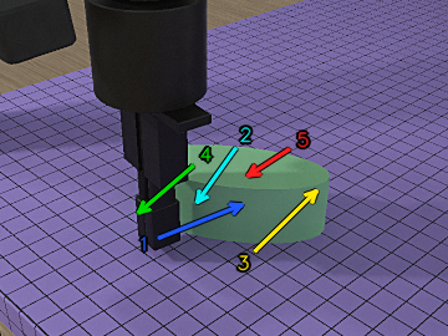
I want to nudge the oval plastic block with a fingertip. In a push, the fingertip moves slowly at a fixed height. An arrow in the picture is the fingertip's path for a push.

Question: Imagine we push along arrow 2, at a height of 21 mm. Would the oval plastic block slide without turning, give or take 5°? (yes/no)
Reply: no
